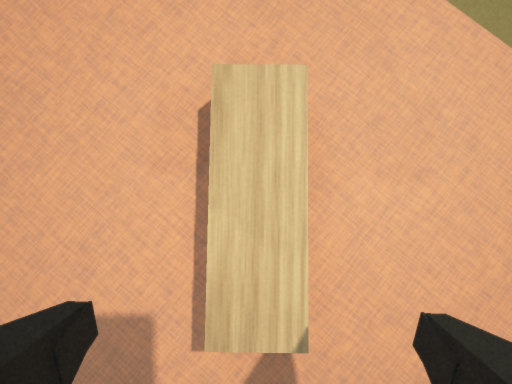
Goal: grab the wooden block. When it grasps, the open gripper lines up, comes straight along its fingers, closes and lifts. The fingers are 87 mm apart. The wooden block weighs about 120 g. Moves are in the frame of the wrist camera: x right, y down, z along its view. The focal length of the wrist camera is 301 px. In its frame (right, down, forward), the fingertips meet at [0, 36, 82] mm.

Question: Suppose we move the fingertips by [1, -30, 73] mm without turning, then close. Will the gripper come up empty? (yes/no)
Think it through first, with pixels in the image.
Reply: Open fingertips: [174, 199] and [343, 204]
Their height above the table: 16 mm
Way in: clear.
The fingers overlap it by 20 mm from their tips.
Width at the pads: 46 mm
Once gripped, the pads press on it head-on.
Weight: about 120 g
Center of mass: [258, 204]
The pads can hold that.
Answer: no

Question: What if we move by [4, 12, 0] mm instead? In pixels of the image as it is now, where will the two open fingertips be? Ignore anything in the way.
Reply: [112, 359] and [432, 371]
